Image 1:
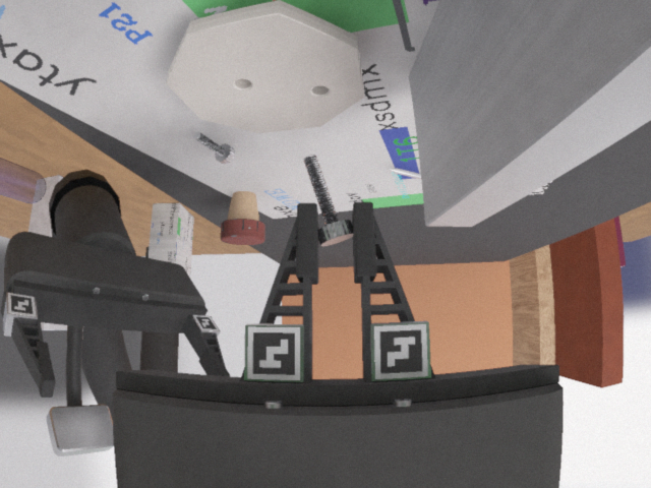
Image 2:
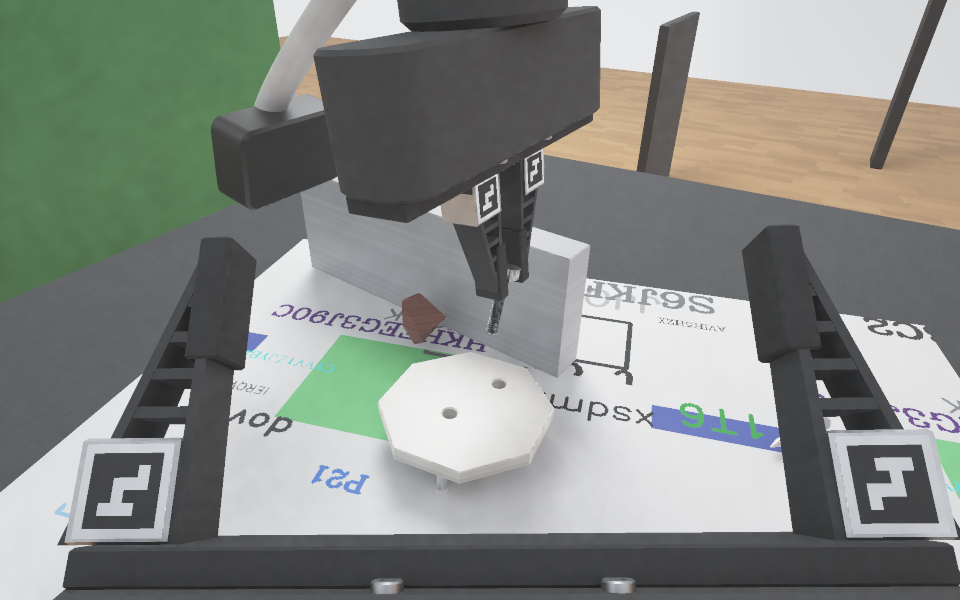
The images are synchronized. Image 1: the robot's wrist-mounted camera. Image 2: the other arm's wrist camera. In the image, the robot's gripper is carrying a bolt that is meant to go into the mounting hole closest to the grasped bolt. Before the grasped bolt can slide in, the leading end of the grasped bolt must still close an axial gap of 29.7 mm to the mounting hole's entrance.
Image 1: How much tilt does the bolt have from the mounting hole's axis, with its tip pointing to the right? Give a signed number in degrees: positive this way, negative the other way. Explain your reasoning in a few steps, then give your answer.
Tip at [309, 157]
30 mm back along its center line: [337, 239]
If it were straight, that would be at [309, 243]
The difference has a component of 27.9 px to the right
At about 3.09 px/mm, that's 27.9 / 3.09 = 9.0 mm
Its tail end leans asin(9.0 / 30) = 17° that way, so its tip points to the left
Answer: -17

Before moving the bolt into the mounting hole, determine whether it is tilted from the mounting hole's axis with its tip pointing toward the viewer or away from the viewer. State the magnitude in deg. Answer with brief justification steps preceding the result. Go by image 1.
If it were straight, the bolt would be seen about 66° from end-on
It's seen about 67° from end-on
Its tail end leans 67 - 66 = 1° away from the viewer, so its tip points toward the viewer
Answer: Toward, 1 degree

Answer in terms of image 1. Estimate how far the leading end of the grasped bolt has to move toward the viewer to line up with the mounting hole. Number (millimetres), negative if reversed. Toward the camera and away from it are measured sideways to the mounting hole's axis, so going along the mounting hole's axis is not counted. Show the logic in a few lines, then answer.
Image 1: tip at [309, 157], mounting hole at [320, 91]
Image 2: tip at [491, 332], mounting hole at [498, 383]
Let g be the gap along the axis, d the offset away from image 1's camera, and s the offset to the right in image 1
s ≈ -3.8 mm
In image 1 it looks 22.9 mm out along the axis: 0.82 g + 0.57 d + 0.01 s = 22.9
In image 2 it looks 21.7 mm out along the axis: 0.77 g - 0.34 d + 0.54 s = 21.7
Solving: g = 29.7 mm, d = -2.5 mm
Answer: -2.5

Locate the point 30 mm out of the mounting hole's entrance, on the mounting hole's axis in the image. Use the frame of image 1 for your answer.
[320, 161]

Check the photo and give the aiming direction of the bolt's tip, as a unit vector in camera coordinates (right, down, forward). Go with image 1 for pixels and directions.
[-0.31, -0.94, 0.15]

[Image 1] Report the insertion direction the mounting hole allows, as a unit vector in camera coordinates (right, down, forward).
[-0.01, -0.98, 0.19]

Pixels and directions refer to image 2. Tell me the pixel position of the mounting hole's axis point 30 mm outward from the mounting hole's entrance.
[501, 329]

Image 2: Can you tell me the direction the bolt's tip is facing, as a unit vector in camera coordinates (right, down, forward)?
[-0.20, 0.93, 0.30]

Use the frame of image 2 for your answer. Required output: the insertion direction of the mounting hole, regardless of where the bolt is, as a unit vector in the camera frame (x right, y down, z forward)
[-0.02, 0.85, 0.53]

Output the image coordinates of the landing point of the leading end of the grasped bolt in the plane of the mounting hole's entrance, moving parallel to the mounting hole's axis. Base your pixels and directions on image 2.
[489, 385]

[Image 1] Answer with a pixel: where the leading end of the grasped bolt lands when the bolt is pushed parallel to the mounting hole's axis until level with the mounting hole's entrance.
[310, 87]
